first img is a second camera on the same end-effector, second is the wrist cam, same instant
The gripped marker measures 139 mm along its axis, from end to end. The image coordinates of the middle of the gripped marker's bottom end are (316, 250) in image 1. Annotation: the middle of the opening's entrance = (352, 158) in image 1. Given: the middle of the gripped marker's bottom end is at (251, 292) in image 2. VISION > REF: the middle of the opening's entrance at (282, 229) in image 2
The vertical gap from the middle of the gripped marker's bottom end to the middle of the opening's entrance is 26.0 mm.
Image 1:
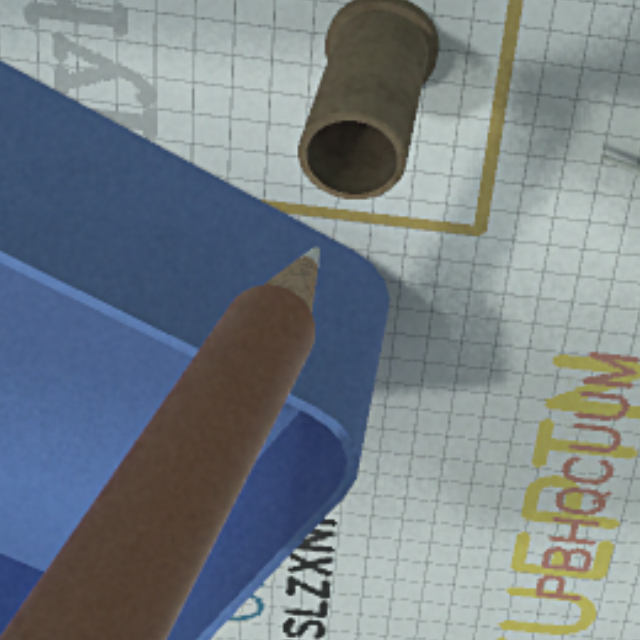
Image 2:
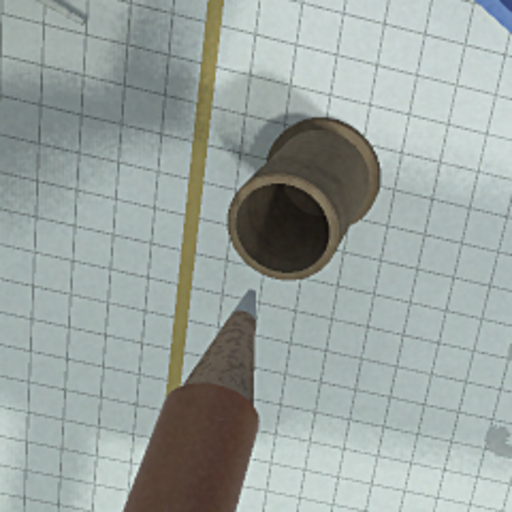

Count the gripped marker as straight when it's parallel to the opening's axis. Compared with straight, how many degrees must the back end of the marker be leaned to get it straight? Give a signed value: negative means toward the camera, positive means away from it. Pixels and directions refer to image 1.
+18°
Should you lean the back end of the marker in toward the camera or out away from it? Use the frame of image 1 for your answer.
away
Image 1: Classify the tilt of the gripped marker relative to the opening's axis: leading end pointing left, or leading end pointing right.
right
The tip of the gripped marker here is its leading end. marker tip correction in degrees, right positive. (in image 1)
-7
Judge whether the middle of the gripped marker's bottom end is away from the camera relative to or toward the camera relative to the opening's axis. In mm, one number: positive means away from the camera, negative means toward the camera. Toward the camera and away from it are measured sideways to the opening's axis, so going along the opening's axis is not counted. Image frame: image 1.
-1.4
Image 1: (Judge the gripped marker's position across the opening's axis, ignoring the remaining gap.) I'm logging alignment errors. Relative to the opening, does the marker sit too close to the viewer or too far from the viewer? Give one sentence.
It sits too close to the viewer.
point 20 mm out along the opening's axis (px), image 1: (331, 233)
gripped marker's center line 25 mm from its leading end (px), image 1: (271, 325)
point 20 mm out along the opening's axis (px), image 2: (253, 267)
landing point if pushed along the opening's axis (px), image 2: (289, 239)
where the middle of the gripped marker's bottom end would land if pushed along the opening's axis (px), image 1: (344, 149)
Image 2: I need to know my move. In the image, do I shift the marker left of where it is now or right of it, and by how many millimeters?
Left of it, 1.0 mm
